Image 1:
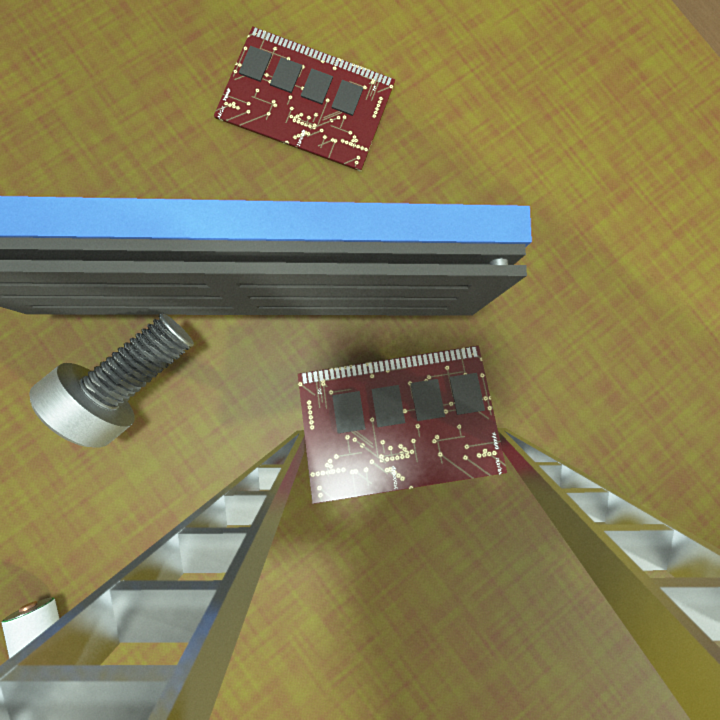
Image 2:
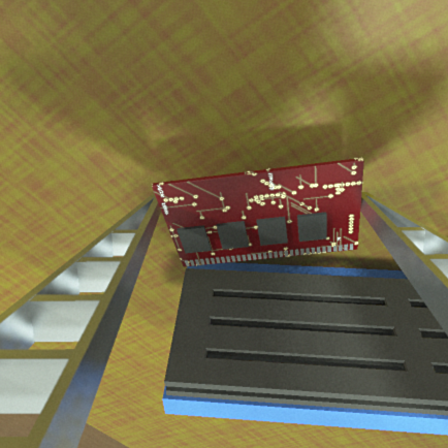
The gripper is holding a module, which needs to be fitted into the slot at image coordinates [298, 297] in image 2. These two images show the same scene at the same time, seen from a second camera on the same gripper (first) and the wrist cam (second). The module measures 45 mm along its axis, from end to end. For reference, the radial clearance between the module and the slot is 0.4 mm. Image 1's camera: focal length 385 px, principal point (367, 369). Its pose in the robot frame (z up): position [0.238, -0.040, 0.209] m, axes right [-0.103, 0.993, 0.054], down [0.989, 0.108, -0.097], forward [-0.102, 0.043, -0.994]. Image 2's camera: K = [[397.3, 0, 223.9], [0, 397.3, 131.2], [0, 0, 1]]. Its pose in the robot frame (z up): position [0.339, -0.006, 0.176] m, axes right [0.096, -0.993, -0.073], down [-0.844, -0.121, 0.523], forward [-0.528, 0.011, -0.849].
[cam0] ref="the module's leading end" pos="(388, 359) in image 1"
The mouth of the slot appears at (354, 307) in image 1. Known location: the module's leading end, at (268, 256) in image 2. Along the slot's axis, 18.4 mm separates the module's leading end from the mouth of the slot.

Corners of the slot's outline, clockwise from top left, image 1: (259, 306), (446, 307), (445, 308), (260, 308)
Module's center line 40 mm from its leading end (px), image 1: (407, 472)
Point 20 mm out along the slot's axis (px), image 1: (354, 363)
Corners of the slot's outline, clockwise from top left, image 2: (214, 290), (383, 298), (385, 304), (214, 295)
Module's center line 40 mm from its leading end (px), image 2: (256, 183)
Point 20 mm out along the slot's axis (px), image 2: (302, 262)
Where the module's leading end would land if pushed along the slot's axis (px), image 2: (266, 287)
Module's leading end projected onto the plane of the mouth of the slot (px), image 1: (387, 310)

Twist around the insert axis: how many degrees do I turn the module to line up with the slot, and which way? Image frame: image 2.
4°, clockwise

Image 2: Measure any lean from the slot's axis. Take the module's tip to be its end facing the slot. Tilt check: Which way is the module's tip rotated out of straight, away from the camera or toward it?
The tip is rotated 8° away from the camera.

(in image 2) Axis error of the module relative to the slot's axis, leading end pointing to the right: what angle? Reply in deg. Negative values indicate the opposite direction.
7

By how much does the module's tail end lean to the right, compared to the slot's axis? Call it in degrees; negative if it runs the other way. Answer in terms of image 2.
-7

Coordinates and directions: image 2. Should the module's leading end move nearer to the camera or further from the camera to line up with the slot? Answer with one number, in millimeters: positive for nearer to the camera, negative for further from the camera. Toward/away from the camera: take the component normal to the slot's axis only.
1.9

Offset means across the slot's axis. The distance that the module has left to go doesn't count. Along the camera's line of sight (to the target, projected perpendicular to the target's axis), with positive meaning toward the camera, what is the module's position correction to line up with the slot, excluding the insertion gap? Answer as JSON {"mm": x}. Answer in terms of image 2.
{"mm": 1.9}

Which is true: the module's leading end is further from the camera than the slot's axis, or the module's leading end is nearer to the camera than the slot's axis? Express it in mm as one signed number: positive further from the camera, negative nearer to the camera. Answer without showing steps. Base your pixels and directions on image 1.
4.3

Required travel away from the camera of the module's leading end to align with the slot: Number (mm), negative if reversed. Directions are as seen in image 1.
-4.3
